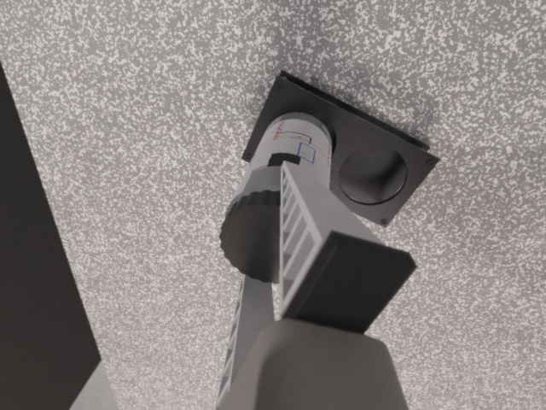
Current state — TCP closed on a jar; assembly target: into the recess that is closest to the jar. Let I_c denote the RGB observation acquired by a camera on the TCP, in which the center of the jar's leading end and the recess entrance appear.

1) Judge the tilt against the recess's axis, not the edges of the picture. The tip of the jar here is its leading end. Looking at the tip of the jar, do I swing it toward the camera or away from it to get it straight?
Away
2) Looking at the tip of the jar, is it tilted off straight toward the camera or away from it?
Toward
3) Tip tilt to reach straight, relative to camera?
5° away from the camera.
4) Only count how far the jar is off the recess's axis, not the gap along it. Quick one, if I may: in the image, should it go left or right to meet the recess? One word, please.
right
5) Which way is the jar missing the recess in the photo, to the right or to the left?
It's missing it to the left.
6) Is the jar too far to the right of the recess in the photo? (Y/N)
N
